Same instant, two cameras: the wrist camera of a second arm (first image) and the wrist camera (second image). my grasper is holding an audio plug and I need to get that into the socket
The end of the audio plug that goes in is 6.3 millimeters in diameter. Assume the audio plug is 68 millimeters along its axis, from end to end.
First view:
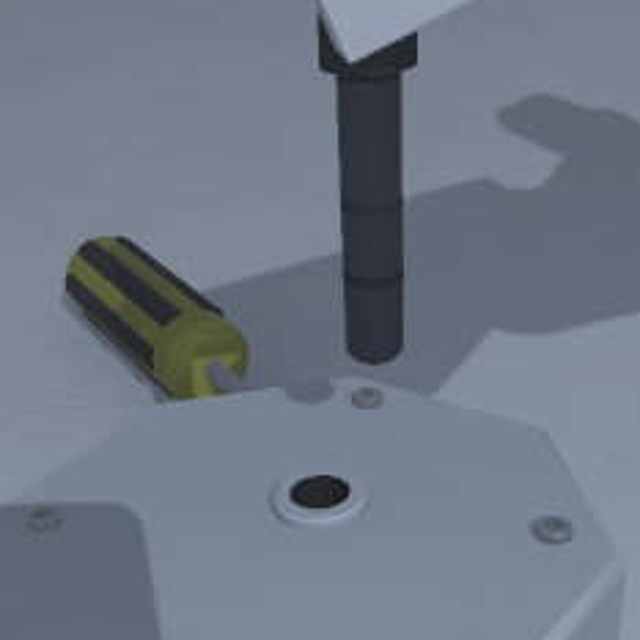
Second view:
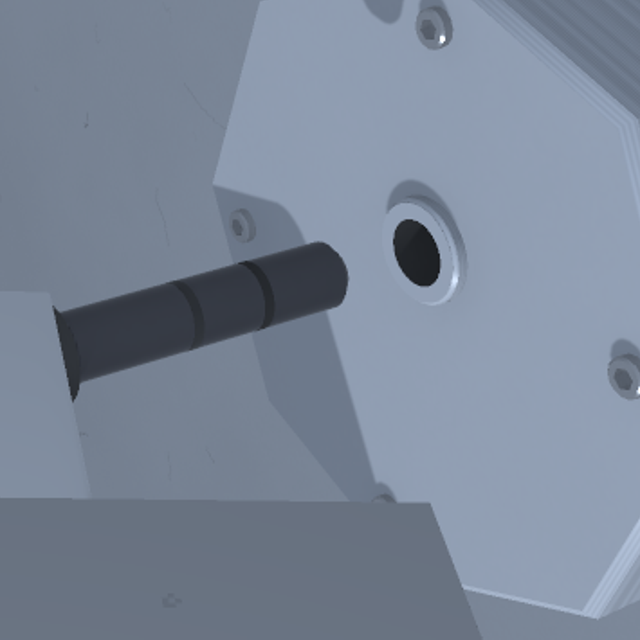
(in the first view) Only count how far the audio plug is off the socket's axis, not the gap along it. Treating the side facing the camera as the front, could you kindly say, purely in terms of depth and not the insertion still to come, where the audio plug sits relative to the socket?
Behind it
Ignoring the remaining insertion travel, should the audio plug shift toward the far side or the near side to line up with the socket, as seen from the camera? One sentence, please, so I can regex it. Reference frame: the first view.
It should shift toward the near side.
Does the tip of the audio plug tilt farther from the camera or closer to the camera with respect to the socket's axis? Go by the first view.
Closer
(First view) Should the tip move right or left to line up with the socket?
Left
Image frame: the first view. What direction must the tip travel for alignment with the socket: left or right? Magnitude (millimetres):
Left, 7.1 mm
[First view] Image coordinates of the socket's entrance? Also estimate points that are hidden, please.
[319, 492]
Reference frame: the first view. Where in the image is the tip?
[375, 356]
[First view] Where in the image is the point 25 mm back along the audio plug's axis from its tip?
[369, 118]
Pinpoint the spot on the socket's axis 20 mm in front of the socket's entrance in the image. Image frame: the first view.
[307, 333]
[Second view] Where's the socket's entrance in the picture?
[416, 253]
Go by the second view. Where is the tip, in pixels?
[332, 272]
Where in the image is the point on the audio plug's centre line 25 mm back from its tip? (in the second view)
[101, 338]
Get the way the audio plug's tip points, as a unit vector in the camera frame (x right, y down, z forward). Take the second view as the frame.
[0.89, -0.23, 0.39]
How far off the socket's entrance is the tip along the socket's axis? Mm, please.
15.1 mm
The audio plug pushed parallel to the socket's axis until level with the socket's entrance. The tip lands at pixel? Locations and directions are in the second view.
[460, 228]
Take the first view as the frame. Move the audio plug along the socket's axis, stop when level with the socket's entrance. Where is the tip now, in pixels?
[380, 472]
